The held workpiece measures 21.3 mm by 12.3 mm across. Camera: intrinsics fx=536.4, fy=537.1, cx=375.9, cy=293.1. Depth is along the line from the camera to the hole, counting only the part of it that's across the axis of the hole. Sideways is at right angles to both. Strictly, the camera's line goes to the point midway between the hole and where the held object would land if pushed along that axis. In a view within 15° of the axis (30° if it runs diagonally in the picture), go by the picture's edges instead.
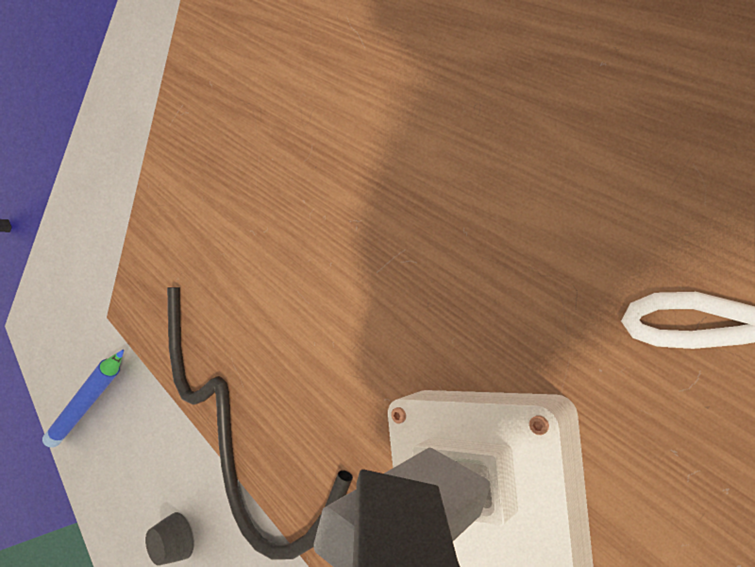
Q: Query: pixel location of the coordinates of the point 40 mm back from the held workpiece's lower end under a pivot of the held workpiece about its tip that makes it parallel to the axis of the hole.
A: [366, 536]

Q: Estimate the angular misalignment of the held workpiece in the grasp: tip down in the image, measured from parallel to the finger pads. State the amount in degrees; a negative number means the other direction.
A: 0

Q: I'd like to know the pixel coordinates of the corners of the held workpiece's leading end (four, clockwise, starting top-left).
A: [429, 447], [490, 481], [478, 516], [419, 479]

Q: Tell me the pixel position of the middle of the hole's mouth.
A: [455, 484]

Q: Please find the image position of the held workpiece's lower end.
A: [453, 480]

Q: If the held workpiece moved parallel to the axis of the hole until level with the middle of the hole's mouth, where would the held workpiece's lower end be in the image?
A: [466, 472]

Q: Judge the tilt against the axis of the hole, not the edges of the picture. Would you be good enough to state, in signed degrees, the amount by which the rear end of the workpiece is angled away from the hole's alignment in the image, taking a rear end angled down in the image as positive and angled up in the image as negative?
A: +2°

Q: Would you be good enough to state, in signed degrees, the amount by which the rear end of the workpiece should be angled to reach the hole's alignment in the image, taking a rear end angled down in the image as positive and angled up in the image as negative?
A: -2°

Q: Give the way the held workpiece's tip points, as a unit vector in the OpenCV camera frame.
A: [0.57, -0.05, 0.82]

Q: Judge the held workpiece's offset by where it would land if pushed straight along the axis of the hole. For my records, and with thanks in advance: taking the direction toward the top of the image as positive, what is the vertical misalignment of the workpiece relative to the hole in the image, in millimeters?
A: +1.0 mm

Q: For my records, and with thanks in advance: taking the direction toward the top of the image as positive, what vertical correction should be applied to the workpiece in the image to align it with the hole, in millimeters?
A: -1.0 mm

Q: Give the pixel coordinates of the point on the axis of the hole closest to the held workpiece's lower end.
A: [442, 492]

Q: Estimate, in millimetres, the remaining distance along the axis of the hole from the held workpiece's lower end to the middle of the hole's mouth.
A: 7.4 mm

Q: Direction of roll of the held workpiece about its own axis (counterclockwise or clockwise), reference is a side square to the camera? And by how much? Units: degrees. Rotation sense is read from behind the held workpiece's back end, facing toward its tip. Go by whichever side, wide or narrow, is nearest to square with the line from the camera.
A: counterclockwise, 30°

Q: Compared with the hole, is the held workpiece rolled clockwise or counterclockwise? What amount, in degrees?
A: clockwise, 24°

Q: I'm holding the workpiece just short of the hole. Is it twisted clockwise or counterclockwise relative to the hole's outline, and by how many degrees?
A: Clockwise, 24 degrees.

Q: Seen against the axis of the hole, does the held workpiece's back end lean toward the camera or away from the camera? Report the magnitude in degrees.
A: toward, 3°

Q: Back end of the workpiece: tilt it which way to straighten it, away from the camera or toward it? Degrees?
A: Away from the camera, 3°

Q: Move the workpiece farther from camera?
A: Yes

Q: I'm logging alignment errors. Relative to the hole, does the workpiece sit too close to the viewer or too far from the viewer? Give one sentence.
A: It sits too close to the viewer.

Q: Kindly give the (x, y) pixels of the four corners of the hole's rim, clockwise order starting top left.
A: [422, 458], [485, 467], [490, 511], [426, 500]
